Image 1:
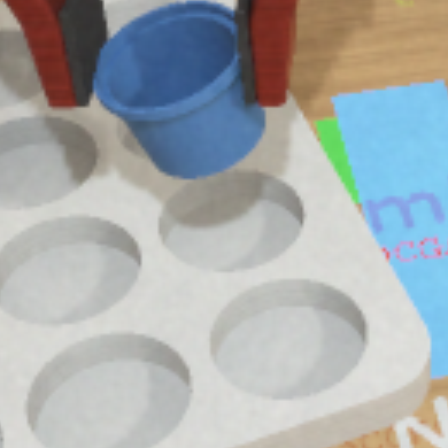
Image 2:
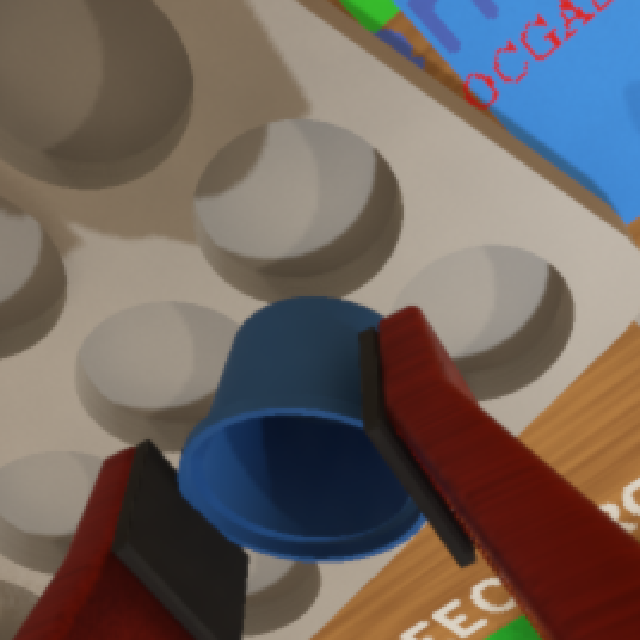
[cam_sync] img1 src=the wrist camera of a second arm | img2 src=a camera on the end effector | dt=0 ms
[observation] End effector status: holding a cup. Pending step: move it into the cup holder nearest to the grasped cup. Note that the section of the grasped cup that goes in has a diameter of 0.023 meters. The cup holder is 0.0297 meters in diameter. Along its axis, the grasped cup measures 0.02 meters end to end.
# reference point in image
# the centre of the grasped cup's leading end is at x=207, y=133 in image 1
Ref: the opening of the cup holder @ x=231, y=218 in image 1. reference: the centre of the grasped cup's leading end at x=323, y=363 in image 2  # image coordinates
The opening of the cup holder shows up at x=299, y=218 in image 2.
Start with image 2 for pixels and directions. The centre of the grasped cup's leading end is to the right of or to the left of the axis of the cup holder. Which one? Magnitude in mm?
Right, 1.1 mm
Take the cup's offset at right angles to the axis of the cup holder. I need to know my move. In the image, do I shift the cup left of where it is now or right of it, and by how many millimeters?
Left of it, 1.1 mm
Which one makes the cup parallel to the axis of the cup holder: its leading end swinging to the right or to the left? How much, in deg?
Left, 11°
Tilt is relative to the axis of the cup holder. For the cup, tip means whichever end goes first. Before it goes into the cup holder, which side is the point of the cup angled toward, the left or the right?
It's angled toward the right.
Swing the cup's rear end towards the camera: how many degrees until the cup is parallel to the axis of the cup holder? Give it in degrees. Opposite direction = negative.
9
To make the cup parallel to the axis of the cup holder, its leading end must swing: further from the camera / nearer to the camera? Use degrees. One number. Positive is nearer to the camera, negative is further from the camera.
-9
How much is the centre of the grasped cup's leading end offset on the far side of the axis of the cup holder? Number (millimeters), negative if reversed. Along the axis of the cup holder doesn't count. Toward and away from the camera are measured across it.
5.1
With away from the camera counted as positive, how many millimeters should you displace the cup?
-5.1 mm
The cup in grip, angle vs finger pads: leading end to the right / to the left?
Right
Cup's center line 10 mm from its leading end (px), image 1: x=188, y=95
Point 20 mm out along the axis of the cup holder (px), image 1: x=221, y=145
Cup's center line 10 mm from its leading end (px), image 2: x=315, y=424
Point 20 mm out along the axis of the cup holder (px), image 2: x=307, y=297
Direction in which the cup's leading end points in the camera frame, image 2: [0.06, -0.76, 0.65]
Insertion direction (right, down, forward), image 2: [-0.12, -0.64, 0.76]
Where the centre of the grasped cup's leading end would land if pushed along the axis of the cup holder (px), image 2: x=310, y=248
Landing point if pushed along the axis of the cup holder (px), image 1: x=222, y=236
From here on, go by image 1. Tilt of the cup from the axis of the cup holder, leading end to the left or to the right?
Right
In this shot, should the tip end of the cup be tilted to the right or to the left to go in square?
It should be tilted to the left.
